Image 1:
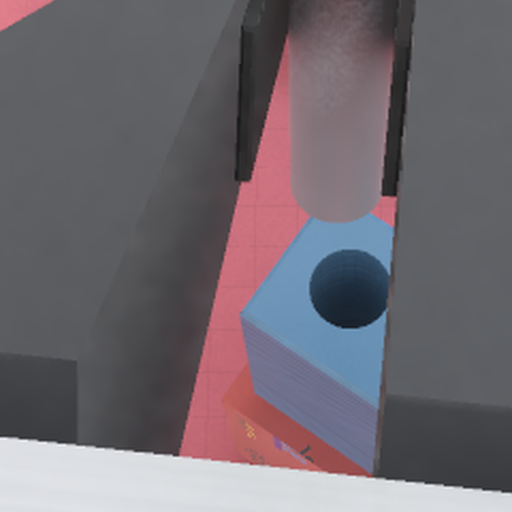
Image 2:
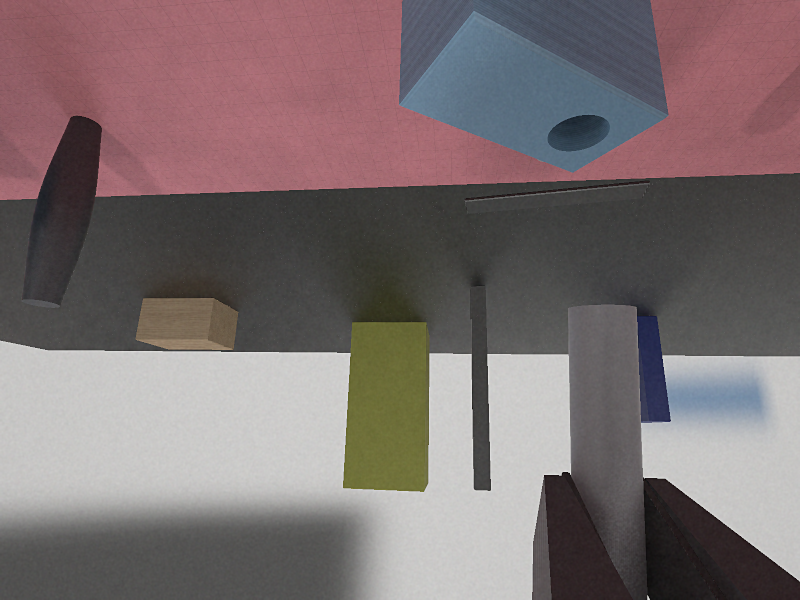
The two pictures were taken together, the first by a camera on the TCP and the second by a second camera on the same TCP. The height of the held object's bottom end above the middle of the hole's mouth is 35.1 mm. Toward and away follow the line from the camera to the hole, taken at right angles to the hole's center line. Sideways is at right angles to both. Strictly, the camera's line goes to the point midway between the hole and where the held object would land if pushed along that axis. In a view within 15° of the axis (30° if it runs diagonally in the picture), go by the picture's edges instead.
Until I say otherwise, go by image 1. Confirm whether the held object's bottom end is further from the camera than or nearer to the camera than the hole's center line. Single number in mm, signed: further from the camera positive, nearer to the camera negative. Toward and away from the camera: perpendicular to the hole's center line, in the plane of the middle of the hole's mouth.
2.1
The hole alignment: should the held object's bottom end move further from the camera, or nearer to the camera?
Nearer
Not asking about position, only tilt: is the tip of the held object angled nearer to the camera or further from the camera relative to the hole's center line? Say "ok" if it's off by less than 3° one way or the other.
Nearer
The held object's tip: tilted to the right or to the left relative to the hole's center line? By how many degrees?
Left, 1°
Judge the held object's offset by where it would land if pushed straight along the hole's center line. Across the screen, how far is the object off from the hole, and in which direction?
1.9 mm to the left
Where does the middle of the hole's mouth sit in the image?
(350, 288)
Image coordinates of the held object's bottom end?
(337, 181)
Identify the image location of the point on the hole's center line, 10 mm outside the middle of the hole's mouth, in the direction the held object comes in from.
(351, 265)
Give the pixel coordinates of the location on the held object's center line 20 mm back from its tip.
(340, 88)
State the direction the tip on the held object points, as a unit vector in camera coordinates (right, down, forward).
[-0.01, 0.61, 0.80]
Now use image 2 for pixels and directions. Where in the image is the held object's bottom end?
(601, 308)
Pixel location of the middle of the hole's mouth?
(578, 134)
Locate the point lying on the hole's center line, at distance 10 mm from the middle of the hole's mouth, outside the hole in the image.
(582, 179)
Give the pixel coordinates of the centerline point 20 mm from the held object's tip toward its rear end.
(604, 421)
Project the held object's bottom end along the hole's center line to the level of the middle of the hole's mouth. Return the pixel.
(584, 140)
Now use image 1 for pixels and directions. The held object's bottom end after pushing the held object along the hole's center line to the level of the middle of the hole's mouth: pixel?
(336, 273)
